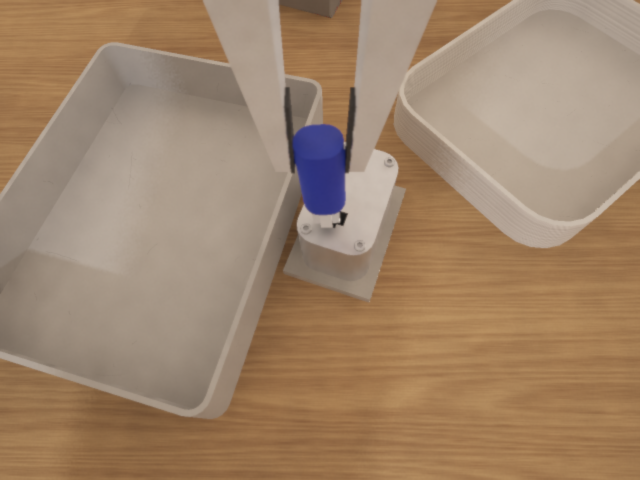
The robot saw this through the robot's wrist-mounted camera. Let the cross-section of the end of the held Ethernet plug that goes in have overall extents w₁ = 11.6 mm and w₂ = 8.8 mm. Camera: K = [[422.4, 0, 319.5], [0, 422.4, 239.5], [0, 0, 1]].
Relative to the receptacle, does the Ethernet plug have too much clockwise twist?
No.

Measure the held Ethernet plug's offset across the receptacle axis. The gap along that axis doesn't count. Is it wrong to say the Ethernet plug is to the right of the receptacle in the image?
Yes

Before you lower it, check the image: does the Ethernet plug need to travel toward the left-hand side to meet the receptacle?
No

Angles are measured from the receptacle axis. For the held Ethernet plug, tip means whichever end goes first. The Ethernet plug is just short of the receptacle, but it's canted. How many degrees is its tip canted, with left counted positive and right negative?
-2°

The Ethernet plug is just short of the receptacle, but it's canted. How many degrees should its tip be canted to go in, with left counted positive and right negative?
+2°

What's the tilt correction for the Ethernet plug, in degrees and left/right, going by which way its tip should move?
2° left

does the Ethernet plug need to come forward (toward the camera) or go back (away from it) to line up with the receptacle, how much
back, 2.8 mm

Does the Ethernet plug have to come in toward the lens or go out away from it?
out

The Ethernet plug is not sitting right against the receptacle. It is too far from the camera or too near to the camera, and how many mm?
Too near to the camera, by 2.8 mm.
